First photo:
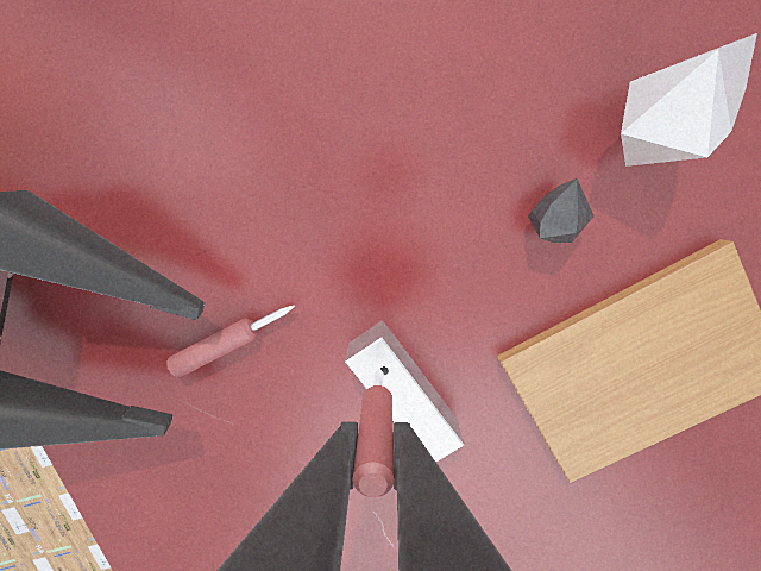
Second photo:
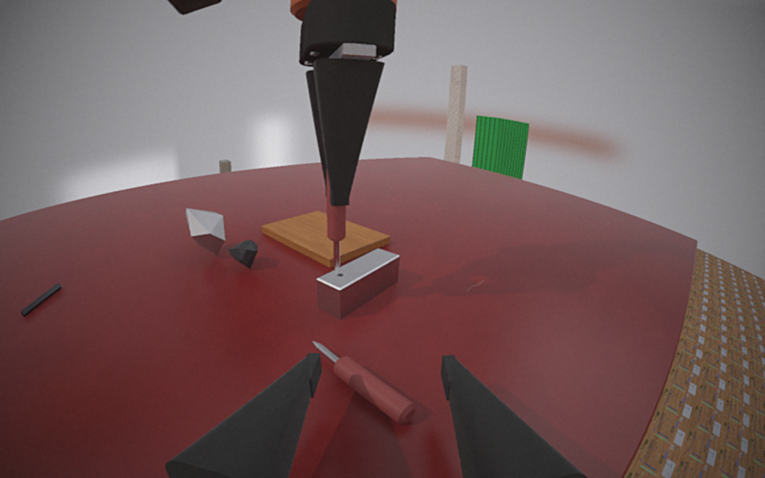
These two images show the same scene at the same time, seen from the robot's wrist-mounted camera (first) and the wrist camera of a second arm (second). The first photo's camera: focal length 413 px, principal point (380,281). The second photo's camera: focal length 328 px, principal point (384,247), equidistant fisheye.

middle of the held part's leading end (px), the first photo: (379,368)
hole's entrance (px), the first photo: (384,371)
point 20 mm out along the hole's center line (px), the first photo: (383,392)
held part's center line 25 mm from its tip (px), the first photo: (377,396)
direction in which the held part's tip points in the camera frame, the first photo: [0.02, -0.24, 0.97]
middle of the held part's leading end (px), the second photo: (337,273)
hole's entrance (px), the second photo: (340,275)
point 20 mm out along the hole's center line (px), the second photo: (339,248)
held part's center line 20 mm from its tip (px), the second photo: (336,246)
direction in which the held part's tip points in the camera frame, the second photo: [-0.05, 0.92, 0.40]
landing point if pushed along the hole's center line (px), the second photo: (337,276)
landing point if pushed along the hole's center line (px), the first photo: (379,365)
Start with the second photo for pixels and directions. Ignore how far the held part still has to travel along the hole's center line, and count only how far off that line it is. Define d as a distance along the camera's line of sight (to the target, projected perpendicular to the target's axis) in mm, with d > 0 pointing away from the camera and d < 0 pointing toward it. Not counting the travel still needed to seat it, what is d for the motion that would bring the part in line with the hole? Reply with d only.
2.6
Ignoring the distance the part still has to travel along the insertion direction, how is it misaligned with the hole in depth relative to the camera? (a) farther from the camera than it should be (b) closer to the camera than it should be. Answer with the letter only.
b
